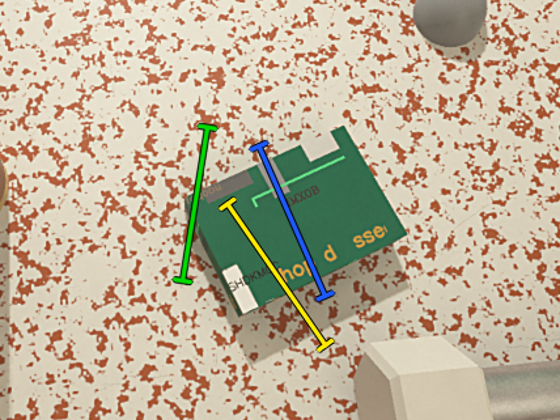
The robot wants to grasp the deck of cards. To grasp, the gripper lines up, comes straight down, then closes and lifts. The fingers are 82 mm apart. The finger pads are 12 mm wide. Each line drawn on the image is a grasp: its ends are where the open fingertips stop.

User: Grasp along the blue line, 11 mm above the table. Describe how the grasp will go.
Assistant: It's held firmly, and lifts cleanly.
